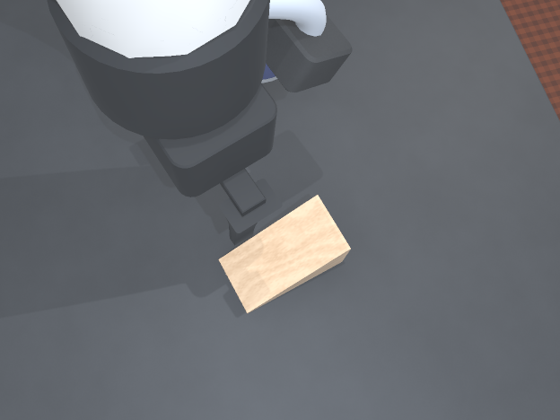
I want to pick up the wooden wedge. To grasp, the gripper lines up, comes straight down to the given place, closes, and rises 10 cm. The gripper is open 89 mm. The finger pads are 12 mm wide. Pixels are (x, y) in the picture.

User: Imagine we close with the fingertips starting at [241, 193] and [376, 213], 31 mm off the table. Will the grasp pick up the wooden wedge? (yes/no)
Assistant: no
